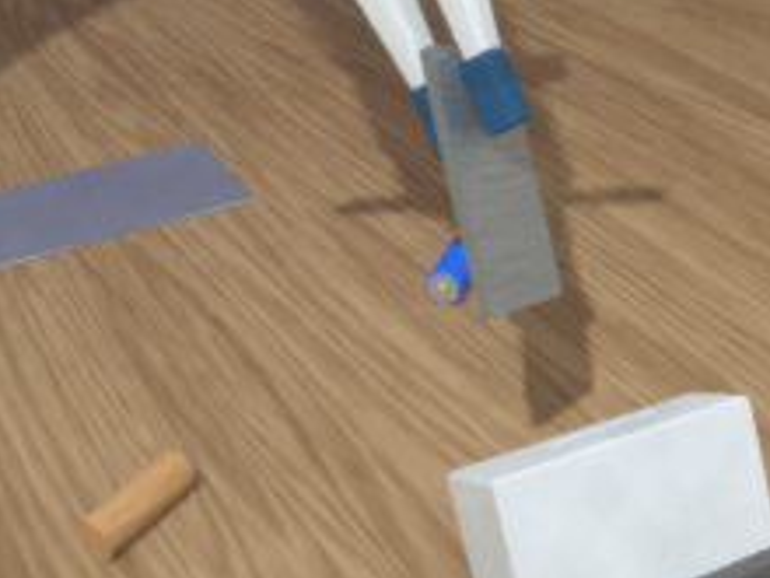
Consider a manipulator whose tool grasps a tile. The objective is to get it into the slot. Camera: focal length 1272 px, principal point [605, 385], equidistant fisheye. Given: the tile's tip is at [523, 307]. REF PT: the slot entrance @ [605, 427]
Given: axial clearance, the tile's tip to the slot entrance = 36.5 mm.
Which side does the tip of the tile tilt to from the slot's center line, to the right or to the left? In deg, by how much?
0°
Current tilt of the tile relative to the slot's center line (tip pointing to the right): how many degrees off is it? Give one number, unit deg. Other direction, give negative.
0
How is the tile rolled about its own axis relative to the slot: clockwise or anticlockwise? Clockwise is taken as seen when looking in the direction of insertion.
Anticlockwise
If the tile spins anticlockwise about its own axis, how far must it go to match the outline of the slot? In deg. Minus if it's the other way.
-28
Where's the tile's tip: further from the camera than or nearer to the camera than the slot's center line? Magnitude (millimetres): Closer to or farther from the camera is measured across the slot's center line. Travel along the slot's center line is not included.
Unclear from this view: probably between 12 mm nearer and 10 mm further. I'd look again from closer, or from another side.
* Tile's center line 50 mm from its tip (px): [482, 129]
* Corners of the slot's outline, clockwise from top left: [547, 444], [653, 409], [662, 410], [554, 445]
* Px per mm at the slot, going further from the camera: 0.7
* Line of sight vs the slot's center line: 80°
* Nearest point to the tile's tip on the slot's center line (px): [575, 297]
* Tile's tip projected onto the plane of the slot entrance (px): [553, 434]
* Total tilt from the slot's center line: 0°
